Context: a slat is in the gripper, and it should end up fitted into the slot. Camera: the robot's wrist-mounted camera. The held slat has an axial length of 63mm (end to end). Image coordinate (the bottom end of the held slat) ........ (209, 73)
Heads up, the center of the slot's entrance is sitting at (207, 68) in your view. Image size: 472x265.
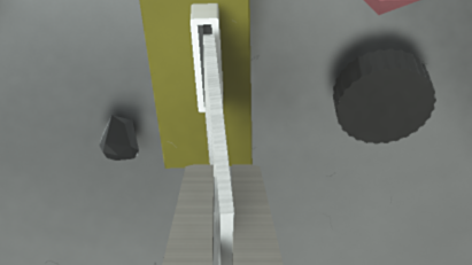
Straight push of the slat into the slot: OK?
Not yet. Tilt the slat's tail end 4.7 degrees left and 4.5 degrees towards the camera, pivoting on its tip. Turn it 2.5 degrees counterclockwise, as seen from its tail end. Move the slat 1 mm left. Then push it straight in.
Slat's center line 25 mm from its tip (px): (215, 134)
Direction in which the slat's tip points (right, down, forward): [-0.08, -0.78, 0.62]
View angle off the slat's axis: 41.6 degrees
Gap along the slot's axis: 3 mm
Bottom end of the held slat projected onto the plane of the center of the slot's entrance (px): (209, 68)
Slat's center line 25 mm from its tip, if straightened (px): (208, 129)
